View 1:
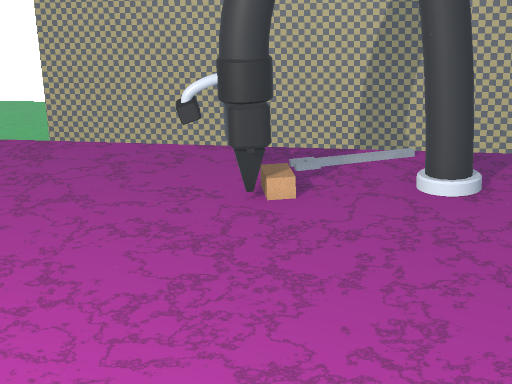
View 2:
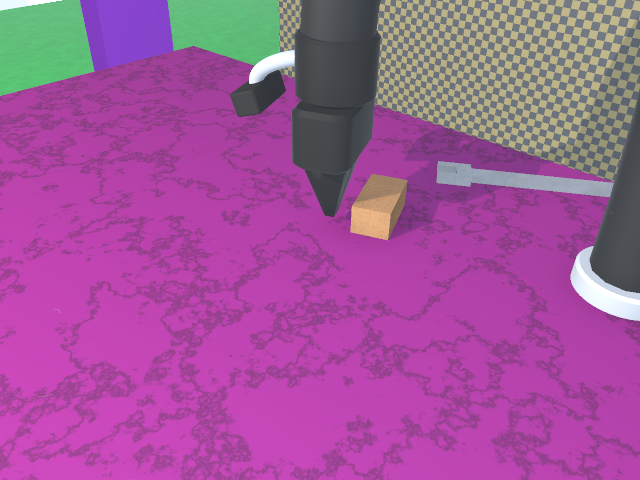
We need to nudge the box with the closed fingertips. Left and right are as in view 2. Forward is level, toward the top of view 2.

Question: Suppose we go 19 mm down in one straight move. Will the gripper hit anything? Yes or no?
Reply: Yes
